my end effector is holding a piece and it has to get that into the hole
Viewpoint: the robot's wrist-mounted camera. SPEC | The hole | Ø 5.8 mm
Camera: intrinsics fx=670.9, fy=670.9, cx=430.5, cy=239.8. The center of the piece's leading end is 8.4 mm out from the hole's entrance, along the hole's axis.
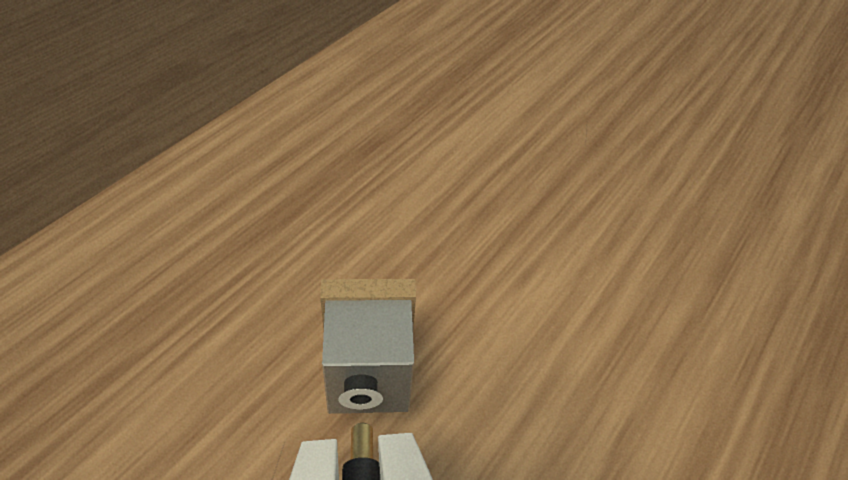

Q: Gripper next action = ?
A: Tilt the piece's rear end 7 degrees away from the camera, pivoting on its leading end. Move the piece 1.7 mm away from the camera. Then slide it straight in.
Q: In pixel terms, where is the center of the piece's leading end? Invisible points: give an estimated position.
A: (362, 426)
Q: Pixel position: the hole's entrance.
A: (360, 399)
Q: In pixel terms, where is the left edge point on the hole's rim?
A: (349, 399)
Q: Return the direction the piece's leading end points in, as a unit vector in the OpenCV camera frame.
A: [-0.07, -0.68, 0.73]
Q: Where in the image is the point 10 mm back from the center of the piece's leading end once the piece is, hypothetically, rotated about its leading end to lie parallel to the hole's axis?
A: (361, 465)
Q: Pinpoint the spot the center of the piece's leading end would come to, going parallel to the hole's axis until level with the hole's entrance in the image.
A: (362, 396)
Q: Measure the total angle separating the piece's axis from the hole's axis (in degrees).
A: 7 degrees
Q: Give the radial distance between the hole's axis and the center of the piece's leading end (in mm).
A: 1.8 mm
